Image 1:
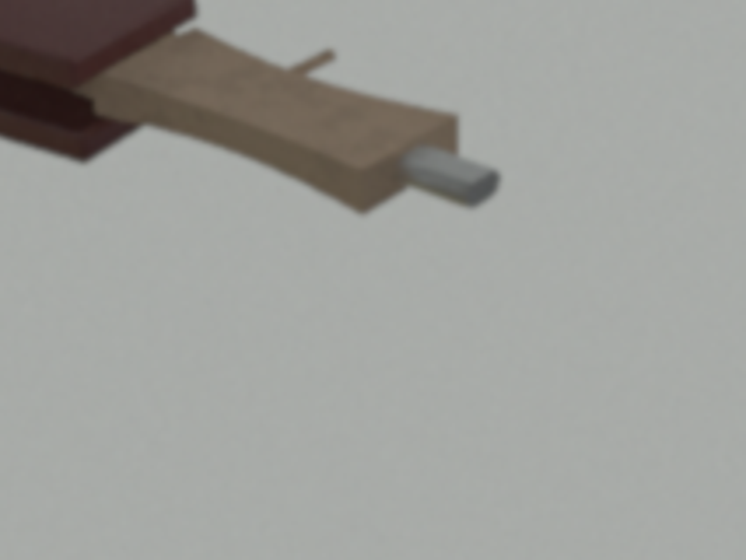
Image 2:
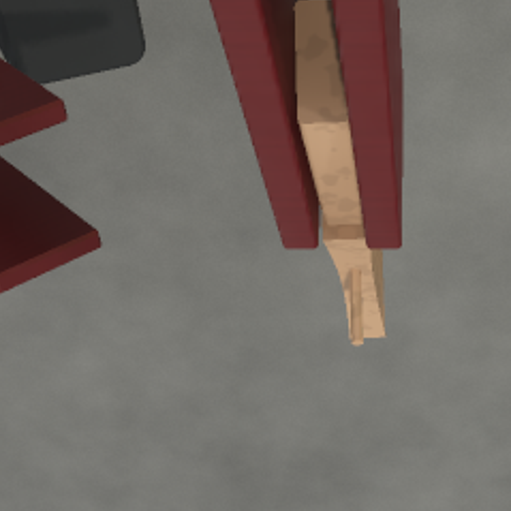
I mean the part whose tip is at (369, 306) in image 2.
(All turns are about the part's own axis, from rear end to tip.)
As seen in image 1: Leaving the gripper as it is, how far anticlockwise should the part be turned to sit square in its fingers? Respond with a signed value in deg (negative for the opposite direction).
3

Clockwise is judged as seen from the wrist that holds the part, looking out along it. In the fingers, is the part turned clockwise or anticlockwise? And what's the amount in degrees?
anticlockwise, 3°

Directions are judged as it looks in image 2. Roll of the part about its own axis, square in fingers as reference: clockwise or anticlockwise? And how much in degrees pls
anticlockwise, 3°
